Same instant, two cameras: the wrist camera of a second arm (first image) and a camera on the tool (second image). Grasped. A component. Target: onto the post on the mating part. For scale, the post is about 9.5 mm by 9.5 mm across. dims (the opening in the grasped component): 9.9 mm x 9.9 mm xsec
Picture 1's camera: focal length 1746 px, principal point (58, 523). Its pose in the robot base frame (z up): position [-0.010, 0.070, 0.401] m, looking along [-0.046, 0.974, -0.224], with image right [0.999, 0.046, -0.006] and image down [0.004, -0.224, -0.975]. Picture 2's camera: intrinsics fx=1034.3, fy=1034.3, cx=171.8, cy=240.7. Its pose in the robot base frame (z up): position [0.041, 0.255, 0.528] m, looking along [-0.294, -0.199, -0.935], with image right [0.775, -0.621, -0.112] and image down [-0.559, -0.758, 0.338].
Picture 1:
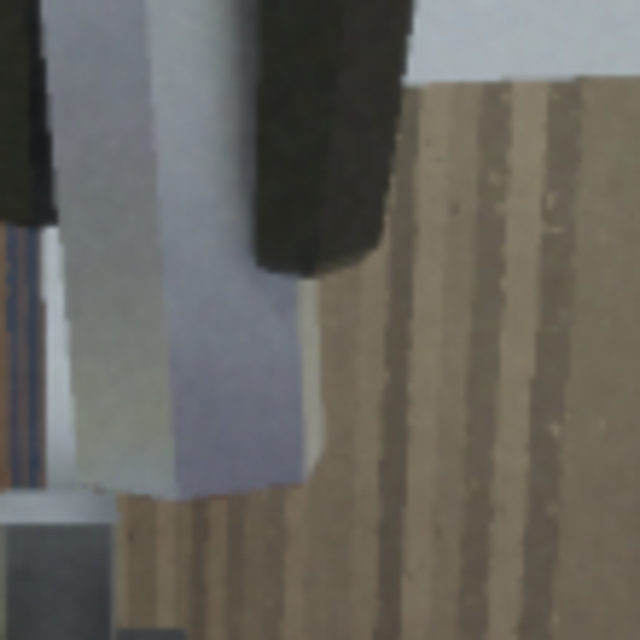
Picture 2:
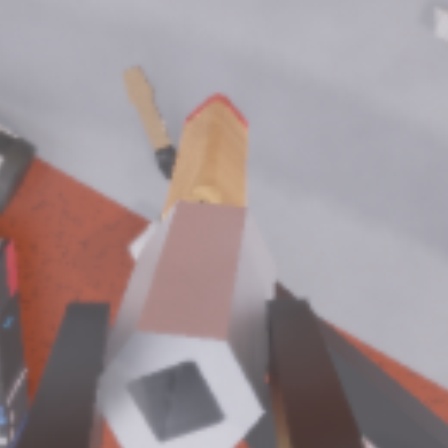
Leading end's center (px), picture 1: (202, 468)
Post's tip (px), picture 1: (58, 507)
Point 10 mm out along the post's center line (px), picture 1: (58, 384)
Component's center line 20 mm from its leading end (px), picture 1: (189, 232)
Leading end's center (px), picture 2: (208, 257)
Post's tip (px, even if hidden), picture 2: (188, 336)
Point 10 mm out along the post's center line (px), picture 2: (184, 364)
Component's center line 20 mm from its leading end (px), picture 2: (194, 317)
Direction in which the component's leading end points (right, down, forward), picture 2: [0.13, -0.42, 0.90]
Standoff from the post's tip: 1 mm
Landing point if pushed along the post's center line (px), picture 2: (208, 254)
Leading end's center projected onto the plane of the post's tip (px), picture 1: (202, 479)
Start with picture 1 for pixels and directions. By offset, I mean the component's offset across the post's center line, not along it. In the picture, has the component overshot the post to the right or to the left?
It has overshot to the right.
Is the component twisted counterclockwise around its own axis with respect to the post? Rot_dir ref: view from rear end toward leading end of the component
No
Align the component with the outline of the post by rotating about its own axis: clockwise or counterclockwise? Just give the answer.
Counterclockwise
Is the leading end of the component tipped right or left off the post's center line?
Right
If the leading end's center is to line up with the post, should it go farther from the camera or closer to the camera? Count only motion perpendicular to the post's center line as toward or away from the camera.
Closer
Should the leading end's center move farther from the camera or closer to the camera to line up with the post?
Closer
